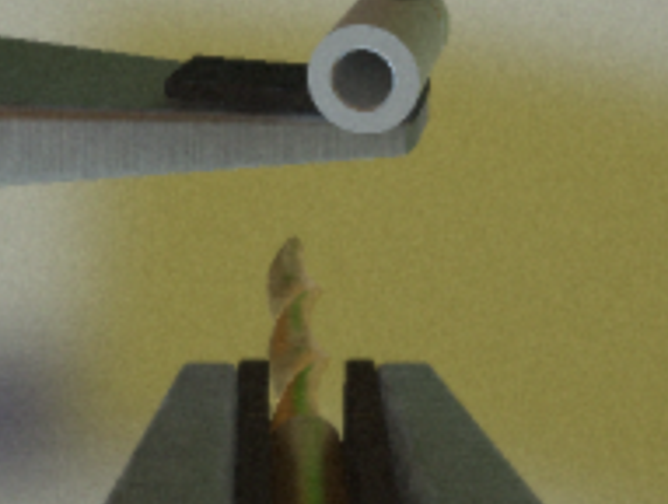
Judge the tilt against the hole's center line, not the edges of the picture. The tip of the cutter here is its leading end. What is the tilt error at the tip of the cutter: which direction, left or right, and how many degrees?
Left, 16°
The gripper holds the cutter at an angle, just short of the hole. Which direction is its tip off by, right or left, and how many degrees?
Left, 16 degrees
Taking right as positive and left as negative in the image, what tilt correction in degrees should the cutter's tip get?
16°
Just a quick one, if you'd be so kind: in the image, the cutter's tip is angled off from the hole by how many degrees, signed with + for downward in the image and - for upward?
+2°
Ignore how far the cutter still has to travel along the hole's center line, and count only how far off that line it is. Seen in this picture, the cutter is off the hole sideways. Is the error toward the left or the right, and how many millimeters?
Toward the left, 6.8 mm
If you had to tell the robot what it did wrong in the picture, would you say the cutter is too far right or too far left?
I'd say it's too far left.
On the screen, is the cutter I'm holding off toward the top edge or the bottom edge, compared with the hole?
bottom
